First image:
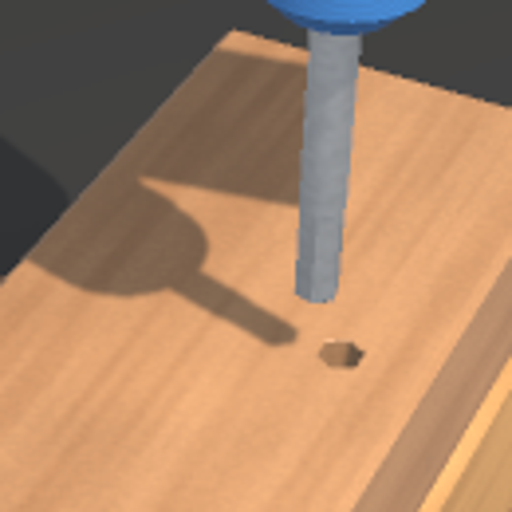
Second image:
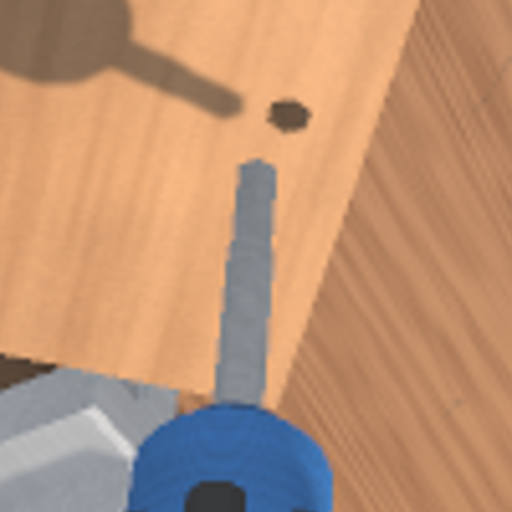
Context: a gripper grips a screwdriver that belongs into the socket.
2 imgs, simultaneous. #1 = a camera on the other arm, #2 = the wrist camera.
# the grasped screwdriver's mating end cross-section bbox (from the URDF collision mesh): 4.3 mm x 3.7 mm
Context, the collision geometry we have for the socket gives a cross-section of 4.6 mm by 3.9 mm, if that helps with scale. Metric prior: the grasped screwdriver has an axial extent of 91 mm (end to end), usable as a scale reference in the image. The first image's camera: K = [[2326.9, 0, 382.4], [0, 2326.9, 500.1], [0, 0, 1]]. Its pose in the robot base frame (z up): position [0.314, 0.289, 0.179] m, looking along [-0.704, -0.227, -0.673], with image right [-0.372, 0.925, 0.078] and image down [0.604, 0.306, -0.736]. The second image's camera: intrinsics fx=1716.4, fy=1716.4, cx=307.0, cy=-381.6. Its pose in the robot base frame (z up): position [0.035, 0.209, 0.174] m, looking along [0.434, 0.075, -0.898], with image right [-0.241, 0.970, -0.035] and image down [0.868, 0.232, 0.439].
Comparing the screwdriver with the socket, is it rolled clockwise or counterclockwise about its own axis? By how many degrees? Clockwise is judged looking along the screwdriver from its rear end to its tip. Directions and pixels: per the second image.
Hard to tell from this view: somewhere between 4 deg clockwise and 28 deg counterclockwise. A closer look or another angle would help.
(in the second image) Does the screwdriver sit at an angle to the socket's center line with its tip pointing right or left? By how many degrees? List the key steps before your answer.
Tip at (257, 173)
30 mm back along its center line: (234, 443)
If it were straight, that would be at (234, 443)
The difference has a component of 0.0 px left
At about 12.37 px/mm, that's 0.0 / 12.37 = 0.0 mm
Its rear end leans asin(0.0 / 30) = 0° that way
Answer: 0 deg
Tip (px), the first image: (316, 292)
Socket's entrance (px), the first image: (340, 352)
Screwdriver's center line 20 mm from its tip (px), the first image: (330, 107)
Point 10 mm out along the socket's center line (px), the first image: (347, 267)
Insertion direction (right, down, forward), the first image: [-0.08, 0.74, 0.67]
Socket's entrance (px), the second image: (288, 117)
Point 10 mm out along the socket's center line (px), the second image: (283, 190)
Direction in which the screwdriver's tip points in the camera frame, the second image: [0.04, -0.44, 0.90]
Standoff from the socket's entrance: 7.1 mm
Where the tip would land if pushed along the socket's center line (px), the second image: (262, 121)
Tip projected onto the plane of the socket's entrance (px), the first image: (311, 352)
